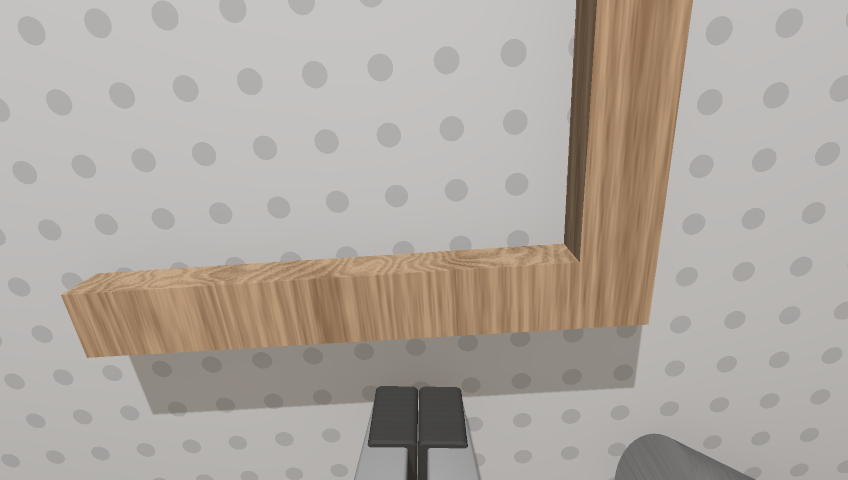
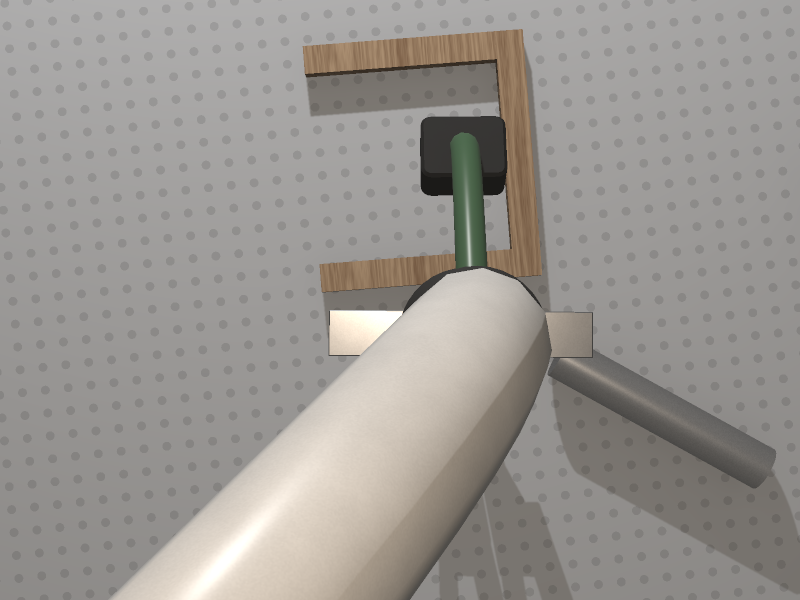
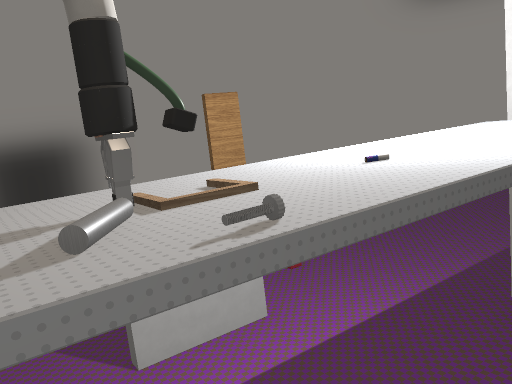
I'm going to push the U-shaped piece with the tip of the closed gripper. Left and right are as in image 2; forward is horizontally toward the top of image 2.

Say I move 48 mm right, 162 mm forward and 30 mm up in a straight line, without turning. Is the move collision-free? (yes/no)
no
